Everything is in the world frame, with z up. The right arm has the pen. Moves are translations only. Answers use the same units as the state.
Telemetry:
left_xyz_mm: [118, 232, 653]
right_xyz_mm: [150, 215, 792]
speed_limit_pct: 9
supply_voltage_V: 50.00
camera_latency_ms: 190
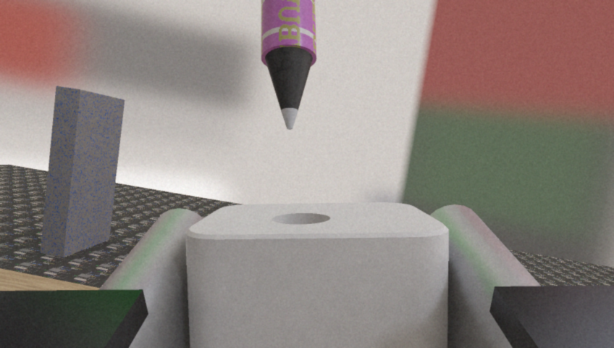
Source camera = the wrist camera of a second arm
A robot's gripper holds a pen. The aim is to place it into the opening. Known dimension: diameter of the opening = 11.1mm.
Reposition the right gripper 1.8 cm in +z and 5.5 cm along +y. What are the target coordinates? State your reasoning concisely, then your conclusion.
Now at [150, 215, 792]
Move by [0, 55, 18]
x: 150 + 0 = 150
y: 215 + 55 = 270
z: 792 + 18 = 810
=> [150, 270, 810]
